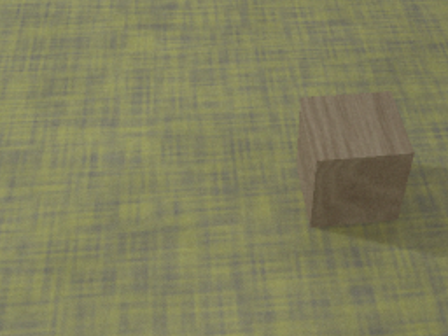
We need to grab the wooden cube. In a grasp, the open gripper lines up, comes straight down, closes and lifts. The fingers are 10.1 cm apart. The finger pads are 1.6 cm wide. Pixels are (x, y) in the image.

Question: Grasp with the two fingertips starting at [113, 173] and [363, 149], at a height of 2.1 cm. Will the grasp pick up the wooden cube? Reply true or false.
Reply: false
